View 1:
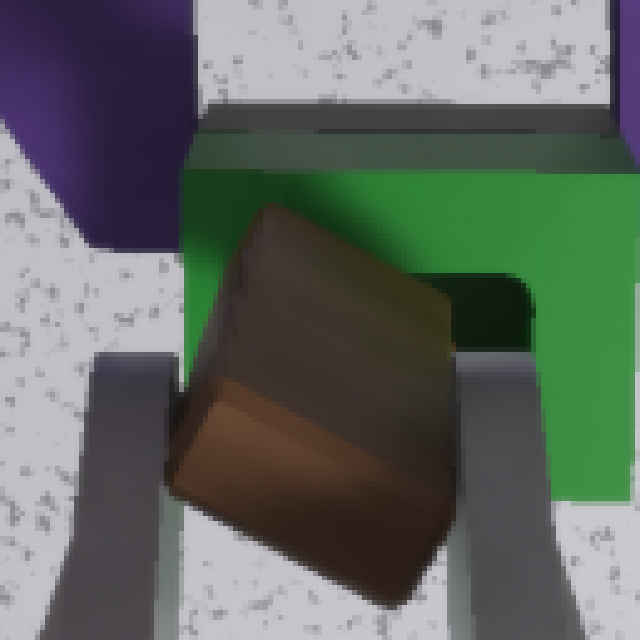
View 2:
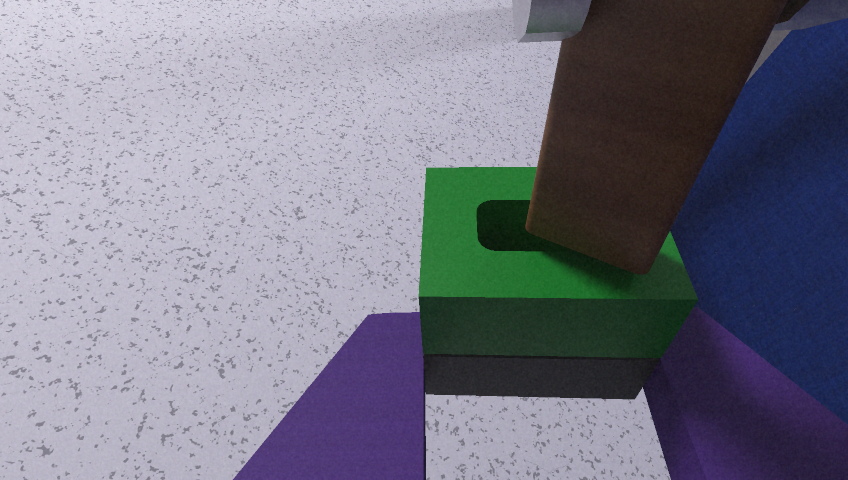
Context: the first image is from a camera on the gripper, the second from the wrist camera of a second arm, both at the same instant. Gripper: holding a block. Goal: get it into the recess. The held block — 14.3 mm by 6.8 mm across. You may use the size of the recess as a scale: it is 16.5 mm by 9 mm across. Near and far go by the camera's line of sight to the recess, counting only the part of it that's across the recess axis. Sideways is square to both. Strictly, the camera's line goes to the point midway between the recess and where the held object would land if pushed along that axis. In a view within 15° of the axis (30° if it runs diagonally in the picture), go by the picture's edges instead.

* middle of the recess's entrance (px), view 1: (409, 337)
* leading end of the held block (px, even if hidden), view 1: (337, 290)
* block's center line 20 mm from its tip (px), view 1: (323, 381)
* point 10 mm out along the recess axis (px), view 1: (411, 383)
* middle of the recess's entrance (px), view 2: (543, 224)
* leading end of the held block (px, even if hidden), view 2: (589, 239)
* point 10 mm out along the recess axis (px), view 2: (556, 160)
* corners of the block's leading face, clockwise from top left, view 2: (546, 208), (648, 245), (637, 274), (531, 233)
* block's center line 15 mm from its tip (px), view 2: (626, 132)
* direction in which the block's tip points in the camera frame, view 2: [0.02, 0.67, 0.74]
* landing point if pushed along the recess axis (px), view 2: (587, 245)
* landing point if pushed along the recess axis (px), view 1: (337, 285)
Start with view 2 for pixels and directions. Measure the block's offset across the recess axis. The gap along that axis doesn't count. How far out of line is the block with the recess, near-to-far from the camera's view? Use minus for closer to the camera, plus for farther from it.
-1.8 mm
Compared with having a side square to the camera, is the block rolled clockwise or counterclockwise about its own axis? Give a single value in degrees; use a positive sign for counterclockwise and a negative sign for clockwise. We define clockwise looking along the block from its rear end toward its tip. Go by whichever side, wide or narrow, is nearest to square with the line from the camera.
-5
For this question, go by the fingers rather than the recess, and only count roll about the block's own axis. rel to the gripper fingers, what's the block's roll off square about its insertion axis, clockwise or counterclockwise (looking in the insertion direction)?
clockwise
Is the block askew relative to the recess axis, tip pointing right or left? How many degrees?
1 degree left
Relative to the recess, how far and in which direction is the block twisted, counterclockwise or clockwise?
It's twisted 28° clockwise.
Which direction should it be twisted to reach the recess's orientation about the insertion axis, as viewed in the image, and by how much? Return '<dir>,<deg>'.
counterclockwise,28
